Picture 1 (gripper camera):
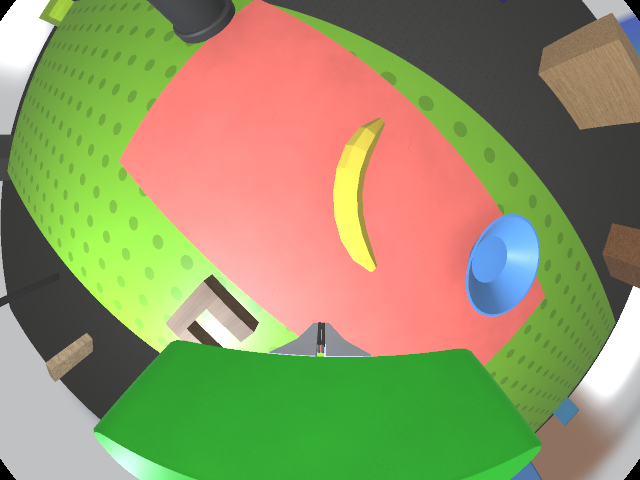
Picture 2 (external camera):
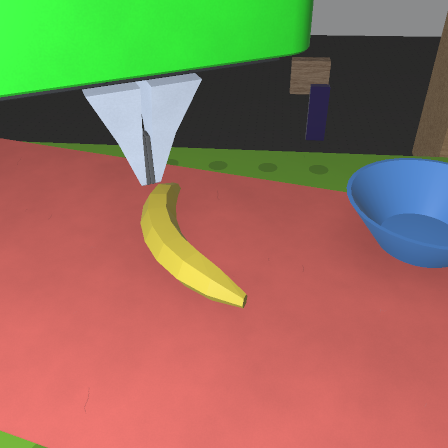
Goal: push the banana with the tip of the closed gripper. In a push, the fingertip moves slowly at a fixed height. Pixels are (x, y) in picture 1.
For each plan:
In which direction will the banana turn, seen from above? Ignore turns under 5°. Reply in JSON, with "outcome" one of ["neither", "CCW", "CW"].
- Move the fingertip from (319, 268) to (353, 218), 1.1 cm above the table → {"outcome": "CCW"}
